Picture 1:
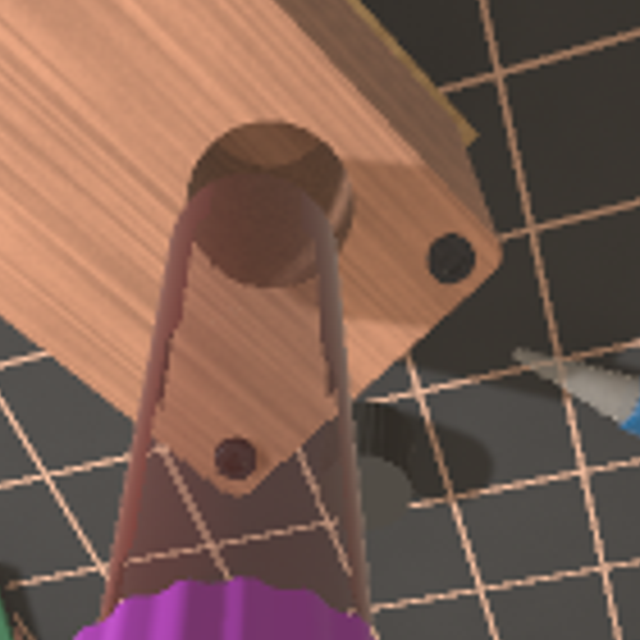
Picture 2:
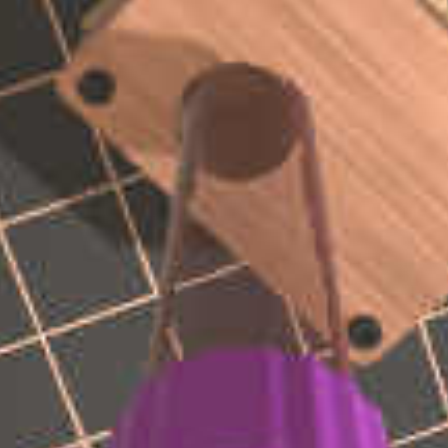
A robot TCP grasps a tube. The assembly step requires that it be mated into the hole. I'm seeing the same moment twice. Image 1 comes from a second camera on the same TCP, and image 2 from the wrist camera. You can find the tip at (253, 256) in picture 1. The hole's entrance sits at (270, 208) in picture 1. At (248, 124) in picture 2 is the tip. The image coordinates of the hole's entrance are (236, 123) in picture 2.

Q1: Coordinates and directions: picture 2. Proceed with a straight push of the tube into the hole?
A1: No. Swing the tube's back end 2.1° towards the camera, pivoting on its tip. Shift the tube 2 mm left and 3 mm away from the camera. Then push it straight in.
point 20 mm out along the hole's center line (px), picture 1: (271, 277)
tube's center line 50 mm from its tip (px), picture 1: (244, 468)
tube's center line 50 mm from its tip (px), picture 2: (249, 277)
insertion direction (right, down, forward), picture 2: [0.01, -0.29, 0.96]
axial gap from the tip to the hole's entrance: 8 mm
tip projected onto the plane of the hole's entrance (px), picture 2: (249, 108)
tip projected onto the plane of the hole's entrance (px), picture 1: (253, 228)
